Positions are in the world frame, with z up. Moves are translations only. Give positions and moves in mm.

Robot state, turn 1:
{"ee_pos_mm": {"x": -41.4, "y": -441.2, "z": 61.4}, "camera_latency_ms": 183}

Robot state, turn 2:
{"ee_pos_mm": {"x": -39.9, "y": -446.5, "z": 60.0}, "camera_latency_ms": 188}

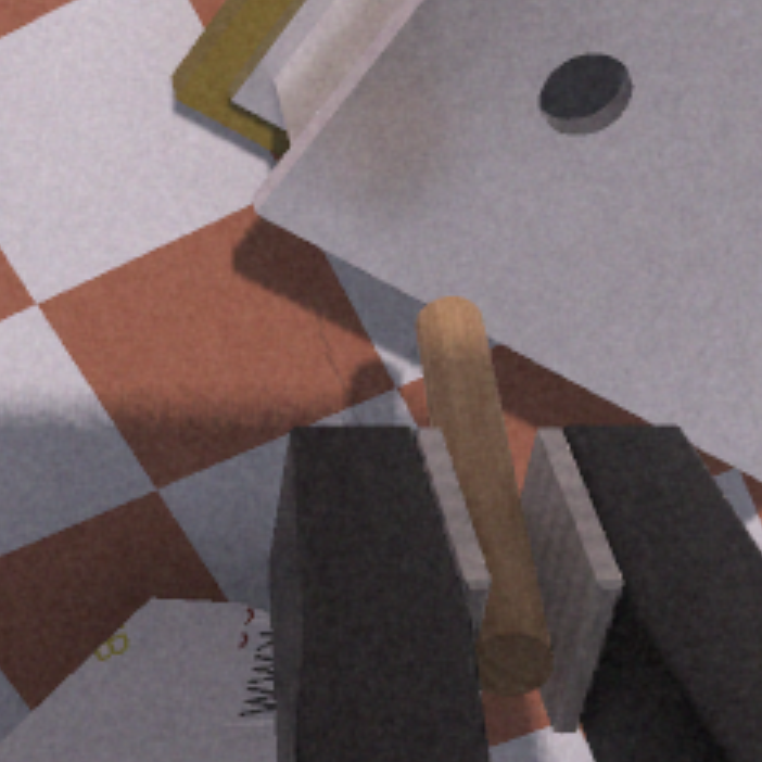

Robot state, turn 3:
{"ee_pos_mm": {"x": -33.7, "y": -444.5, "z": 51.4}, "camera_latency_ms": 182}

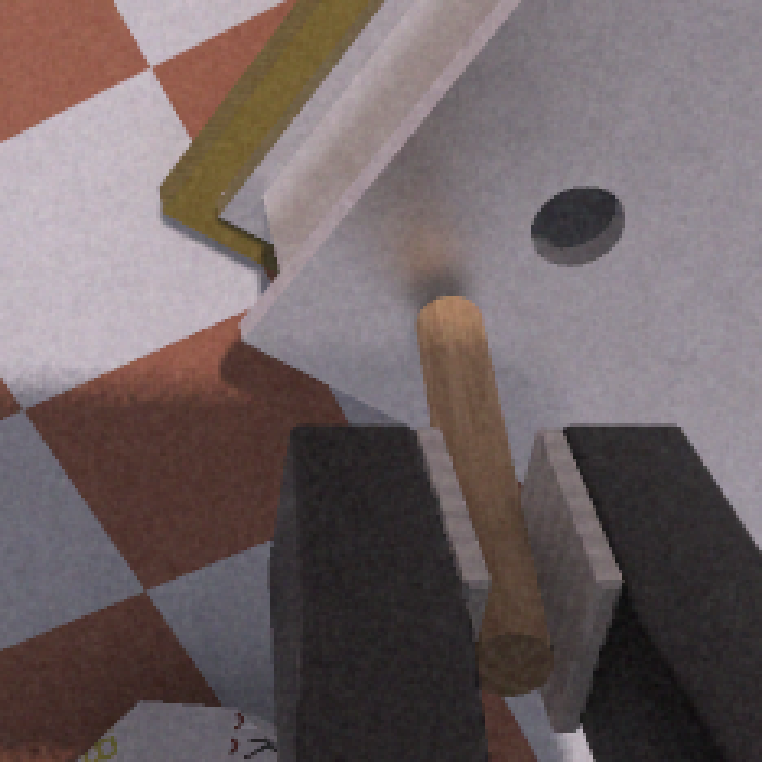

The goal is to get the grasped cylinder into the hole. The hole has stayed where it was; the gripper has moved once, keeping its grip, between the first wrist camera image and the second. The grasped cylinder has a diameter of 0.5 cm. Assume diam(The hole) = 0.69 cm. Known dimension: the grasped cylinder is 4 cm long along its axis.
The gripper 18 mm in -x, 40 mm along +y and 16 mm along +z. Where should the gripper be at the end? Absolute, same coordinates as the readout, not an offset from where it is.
{"x": -51.7, "y": -404.5, "z": 67.4}
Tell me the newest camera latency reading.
182 ms
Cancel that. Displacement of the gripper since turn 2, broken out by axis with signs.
{"x": 6.2, "y": 2.0, "z": -8.6}
